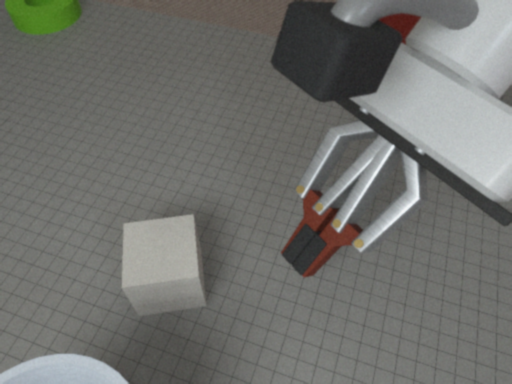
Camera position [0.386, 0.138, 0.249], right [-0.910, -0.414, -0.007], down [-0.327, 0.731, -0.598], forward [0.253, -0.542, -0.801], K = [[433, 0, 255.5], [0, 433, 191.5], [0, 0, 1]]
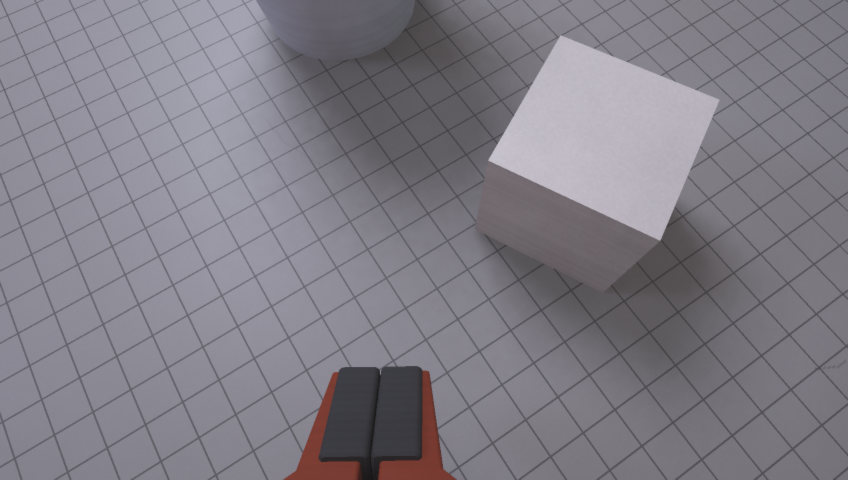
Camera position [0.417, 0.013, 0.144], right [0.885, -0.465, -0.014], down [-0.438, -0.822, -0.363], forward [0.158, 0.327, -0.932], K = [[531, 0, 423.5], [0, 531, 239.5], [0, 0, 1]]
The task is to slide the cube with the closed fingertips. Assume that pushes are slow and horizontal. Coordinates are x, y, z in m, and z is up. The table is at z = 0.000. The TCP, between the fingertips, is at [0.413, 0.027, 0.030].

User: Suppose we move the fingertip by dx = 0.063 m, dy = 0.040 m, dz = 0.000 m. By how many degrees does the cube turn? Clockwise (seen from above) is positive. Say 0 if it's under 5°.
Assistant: 36

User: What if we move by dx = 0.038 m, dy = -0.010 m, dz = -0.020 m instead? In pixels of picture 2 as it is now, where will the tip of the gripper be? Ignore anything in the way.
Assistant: [545, 365]

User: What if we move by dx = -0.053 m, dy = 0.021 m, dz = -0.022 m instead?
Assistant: [153, 428]
